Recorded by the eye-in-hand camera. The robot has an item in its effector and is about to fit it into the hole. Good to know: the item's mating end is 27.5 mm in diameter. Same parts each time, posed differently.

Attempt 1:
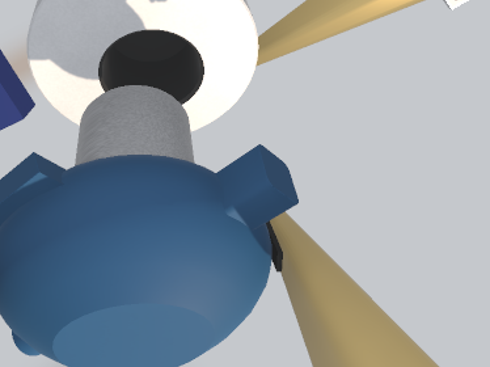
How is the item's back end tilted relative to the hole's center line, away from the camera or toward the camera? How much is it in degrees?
0°
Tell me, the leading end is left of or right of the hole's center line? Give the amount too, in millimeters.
4.8 mm left
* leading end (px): [135, 124]
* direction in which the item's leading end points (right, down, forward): [-0.12, -0.63, 0.77]

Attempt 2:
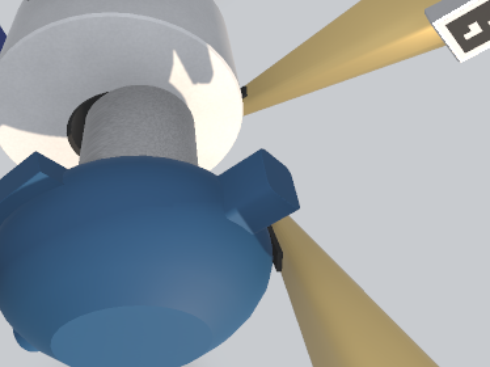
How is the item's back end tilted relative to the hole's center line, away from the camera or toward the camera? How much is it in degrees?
0°
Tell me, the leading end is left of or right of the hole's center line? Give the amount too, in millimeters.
3.6 mm right
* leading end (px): [140, 124]
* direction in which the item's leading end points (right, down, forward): [-0.09, -0.63, 0.77]

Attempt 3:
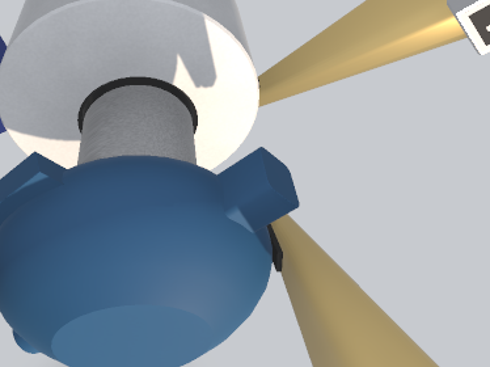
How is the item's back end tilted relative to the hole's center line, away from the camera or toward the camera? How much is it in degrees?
0°
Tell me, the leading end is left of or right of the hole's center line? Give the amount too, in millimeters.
0.0 mm
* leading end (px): [138, 124]
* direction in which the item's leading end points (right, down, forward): [-0.10, -0.63, 0.77]
